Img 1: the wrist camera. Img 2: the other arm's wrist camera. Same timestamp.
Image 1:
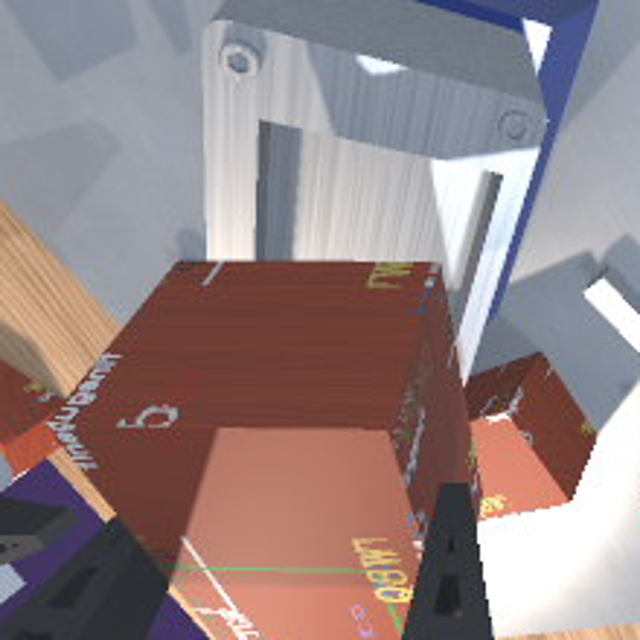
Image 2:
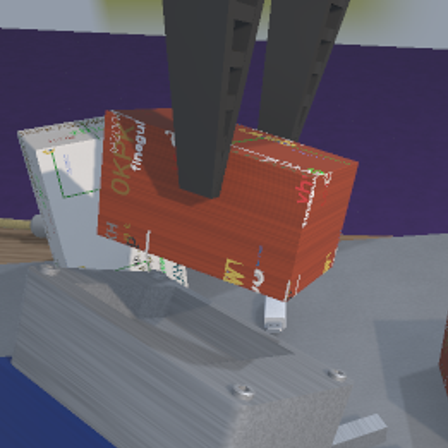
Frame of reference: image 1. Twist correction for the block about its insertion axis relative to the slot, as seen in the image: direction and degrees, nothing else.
clockwise 20°

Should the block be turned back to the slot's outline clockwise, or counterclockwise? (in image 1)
clockwise

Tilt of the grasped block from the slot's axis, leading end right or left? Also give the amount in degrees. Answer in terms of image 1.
10 degrees right

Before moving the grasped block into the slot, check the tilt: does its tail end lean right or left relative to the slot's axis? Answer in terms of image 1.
Left

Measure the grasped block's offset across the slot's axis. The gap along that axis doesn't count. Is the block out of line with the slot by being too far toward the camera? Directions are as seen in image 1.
No

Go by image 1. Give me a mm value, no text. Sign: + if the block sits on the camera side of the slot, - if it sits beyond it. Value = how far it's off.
-6.6

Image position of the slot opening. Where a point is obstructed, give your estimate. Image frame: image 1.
[366, 281]

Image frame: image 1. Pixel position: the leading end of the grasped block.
[353, 394]

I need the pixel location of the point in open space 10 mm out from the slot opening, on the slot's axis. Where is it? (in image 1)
[362, 312]

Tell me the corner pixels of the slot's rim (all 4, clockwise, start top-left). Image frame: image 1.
[258, 119], [504, 174], [441, 393], [250, 370]

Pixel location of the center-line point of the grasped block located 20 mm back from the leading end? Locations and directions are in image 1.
[320, 483]

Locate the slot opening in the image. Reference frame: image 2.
[187, 319]

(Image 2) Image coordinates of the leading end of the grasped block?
[222, 251]

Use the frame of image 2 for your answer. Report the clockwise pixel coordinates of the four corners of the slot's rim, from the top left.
[74, 283], [175, 286], [295, 353], [203, 364]

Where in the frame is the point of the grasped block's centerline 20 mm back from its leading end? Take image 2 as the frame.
[233, 187]

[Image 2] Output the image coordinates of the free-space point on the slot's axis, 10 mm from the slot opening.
[194, 290]

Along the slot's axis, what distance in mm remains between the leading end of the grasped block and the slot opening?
25.5 mm

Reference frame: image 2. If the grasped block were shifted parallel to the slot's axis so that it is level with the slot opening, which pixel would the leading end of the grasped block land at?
[201, 327]

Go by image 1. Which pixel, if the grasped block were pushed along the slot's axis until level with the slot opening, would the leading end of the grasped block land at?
[364, 305]
